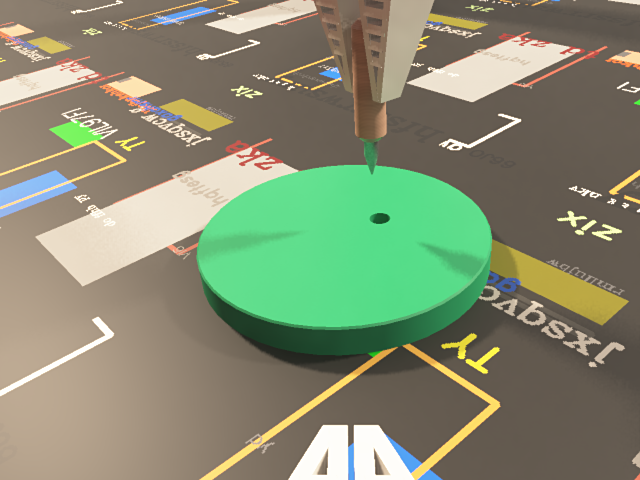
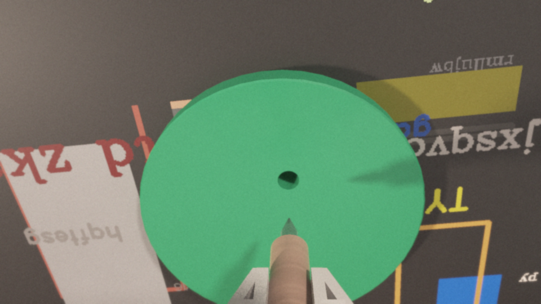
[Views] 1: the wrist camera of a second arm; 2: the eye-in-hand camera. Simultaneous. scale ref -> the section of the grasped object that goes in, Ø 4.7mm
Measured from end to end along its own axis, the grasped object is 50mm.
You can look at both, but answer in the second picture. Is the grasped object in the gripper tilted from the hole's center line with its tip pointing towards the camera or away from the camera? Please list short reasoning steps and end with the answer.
If it were straight, the grasped object would be seen about 36° from end-on
It's seen about 34° from end-on
Its rear end leans 36 - 34 = 2° towards the camera, so its tip points away from the camera
Final answer: Away

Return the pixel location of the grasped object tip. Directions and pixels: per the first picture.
x=371, y=174

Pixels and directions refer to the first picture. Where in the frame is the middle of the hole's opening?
x=379, y=218

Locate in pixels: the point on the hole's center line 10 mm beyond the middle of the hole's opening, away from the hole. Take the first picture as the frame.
x=379, y=193

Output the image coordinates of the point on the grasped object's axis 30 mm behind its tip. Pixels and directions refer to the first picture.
x=369, y=85

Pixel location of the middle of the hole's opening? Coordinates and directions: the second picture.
x=288, y=180

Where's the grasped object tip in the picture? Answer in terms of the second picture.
x=289, y=218

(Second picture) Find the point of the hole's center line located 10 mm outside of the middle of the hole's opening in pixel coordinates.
x=289, y=196

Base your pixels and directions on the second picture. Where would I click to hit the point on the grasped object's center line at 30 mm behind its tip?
x=290, y=292

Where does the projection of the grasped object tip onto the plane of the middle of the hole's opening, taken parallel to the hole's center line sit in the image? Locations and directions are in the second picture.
x=287, y=186

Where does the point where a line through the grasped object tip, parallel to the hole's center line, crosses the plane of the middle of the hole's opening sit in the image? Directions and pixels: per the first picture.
x=373, y=220
